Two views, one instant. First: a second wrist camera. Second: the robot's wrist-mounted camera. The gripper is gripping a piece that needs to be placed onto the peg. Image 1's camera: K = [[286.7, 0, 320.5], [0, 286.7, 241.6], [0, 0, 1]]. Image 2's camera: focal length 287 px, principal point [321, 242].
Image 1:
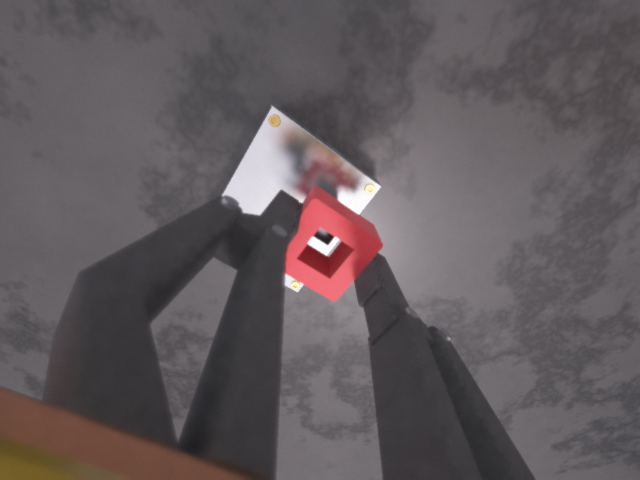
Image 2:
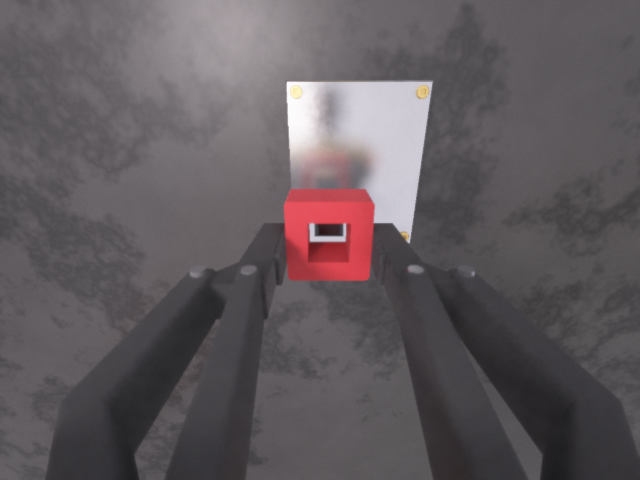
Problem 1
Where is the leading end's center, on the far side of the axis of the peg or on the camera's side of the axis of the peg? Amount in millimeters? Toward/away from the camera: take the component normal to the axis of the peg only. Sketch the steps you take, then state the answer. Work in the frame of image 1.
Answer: Image 1: leading end at [324, 234], peg at [324, 229]
Image 2: leading end at [327, 225], peg at [329, 224]
Let g be the gap along the axis, d the offset away from image 1's camera, and s the offset to the right in image 1
s ≈ -0.1 mm
In image 1 it looks 2.5 mm out along the axis: 0.38 g + 0.93 d = 2.5
In image 2 it looks 0.3 mm out along the axis: 0.36 g - 0.79 d + 0.5 s = 0.3
Solving: g = 3.6 mm, d = 1.2 mm
Answer: 1.2 mm to the far side
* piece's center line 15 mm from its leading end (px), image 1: [325, 247]
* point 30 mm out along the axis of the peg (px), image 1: [325, 257]
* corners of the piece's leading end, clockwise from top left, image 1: [315, 184], [376, 225], [332, 277], [274, 242]
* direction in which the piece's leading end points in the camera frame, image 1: [0.00, -0.42, 0.91]
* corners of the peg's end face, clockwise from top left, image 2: [318, 213], [340, 213], [339, 234], [318, 234]
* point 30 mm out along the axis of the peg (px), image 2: [330, 251]
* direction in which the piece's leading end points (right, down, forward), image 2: [0.00, -0.42, 0.91]
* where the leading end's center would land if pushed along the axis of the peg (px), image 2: [327, 222]
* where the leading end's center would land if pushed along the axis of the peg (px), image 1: [324, 231]
